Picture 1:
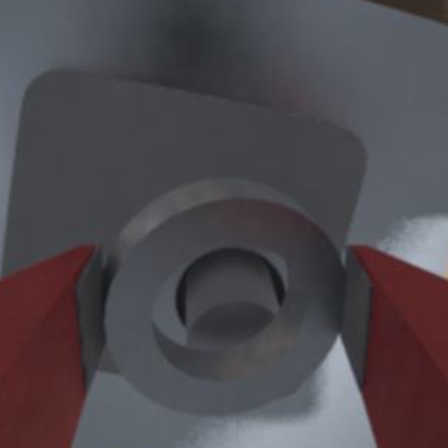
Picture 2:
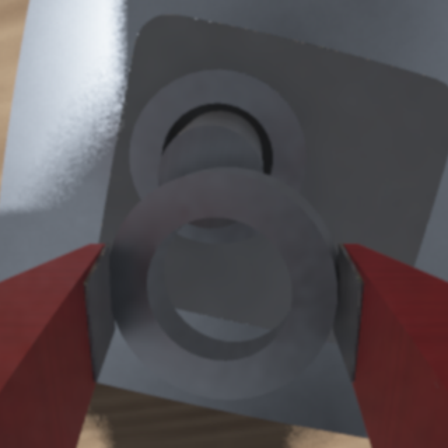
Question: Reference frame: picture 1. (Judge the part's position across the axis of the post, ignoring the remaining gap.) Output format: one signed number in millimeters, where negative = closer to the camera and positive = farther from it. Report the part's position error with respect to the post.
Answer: -17.3

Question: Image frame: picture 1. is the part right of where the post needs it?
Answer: no

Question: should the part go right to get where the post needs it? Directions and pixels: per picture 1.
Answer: yes

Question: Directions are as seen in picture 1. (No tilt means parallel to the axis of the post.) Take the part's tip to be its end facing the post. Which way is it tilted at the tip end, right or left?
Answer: left

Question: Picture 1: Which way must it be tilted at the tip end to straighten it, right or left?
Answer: right

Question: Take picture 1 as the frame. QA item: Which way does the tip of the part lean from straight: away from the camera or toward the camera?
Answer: The tip leans 6° toward the camera.

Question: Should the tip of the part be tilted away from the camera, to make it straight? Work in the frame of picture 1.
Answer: Yes

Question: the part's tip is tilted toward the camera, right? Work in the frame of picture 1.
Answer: yes
